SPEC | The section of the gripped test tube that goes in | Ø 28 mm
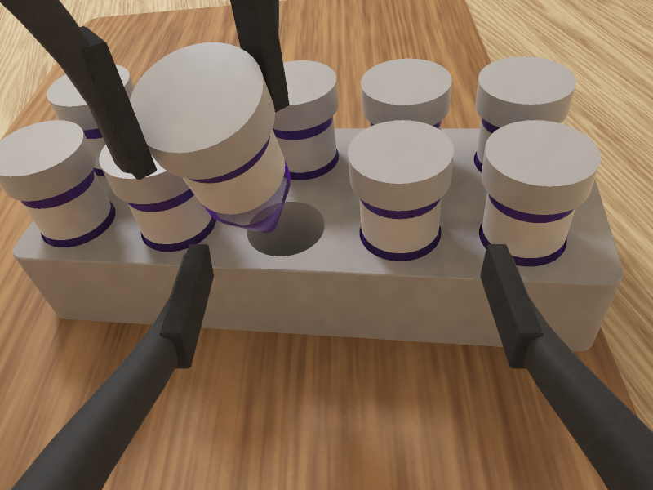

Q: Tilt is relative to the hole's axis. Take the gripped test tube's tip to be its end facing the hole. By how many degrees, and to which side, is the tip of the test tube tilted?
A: 8° to the right
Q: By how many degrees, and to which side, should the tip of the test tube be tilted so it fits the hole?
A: 8° to the left
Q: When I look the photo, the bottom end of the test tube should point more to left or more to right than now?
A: left
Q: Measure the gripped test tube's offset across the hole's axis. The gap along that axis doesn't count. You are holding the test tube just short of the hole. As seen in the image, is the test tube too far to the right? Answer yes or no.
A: No
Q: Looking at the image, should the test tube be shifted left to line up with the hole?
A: No
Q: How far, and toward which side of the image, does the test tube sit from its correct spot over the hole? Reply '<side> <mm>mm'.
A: left 6mm
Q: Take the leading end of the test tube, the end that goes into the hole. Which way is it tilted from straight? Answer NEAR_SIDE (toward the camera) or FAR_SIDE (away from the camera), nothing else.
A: FAR_SIDE
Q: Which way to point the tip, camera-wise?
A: Toward the camera.
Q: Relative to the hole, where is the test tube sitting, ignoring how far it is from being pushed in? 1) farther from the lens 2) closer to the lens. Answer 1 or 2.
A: 2
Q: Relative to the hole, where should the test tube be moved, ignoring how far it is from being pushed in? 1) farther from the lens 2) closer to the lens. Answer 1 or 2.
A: 1
